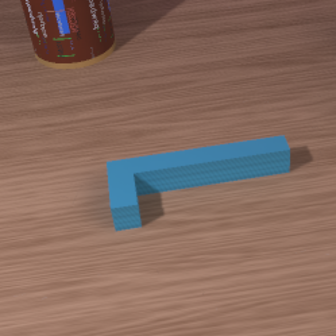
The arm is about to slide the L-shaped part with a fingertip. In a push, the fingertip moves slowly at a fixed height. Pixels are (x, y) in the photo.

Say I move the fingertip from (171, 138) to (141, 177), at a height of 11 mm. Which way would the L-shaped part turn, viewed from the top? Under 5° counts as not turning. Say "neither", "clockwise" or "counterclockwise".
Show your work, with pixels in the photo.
In the photo, it goes mostly down.
The center of mass is at (184, 174).
The push's line passes left of the center of mass.
Pushing down, left of the center of mass, turns it counterclockwise.
Answer: counterclockwise
